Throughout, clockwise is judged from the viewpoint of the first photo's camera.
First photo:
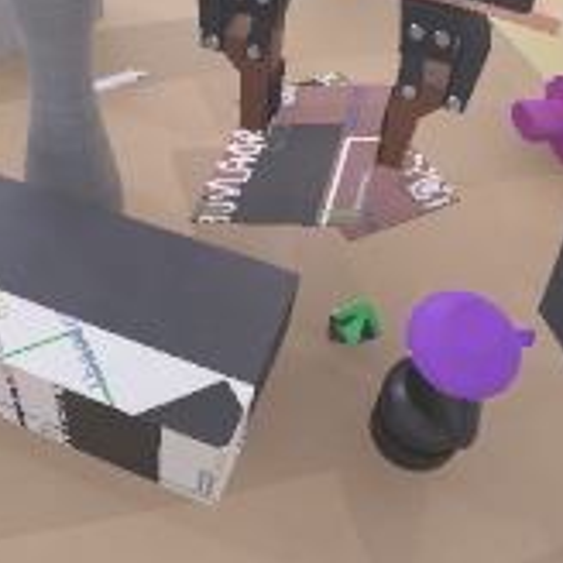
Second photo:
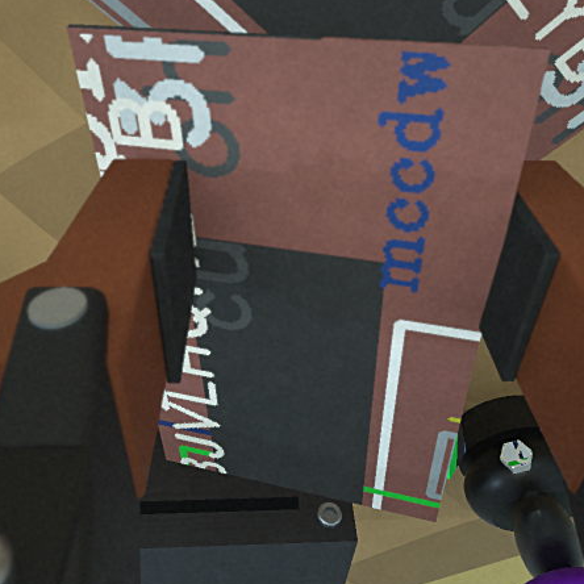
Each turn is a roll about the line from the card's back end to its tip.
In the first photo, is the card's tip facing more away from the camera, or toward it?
toward
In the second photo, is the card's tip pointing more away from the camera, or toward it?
away
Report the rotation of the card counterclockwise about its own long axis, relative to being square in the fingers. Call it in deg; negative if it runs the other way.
16
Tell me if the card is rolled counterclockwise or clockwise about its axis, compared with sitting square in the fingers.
counterclockwise
